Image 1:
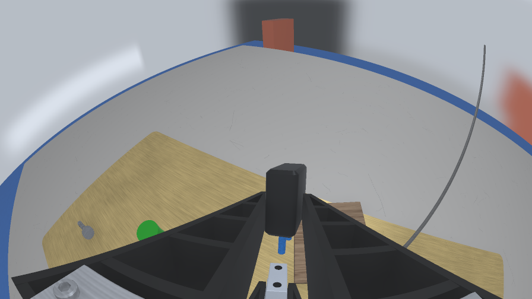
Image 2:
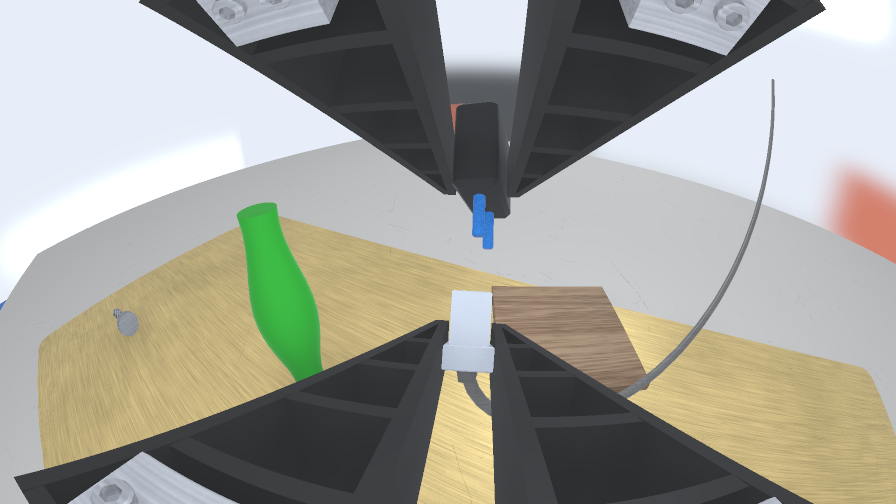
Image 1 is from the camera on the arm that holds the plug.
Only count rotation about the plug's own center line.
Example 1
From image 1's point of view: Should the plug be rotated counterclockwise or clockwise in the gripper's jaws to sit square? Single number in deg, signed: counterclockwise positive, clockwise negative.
+11
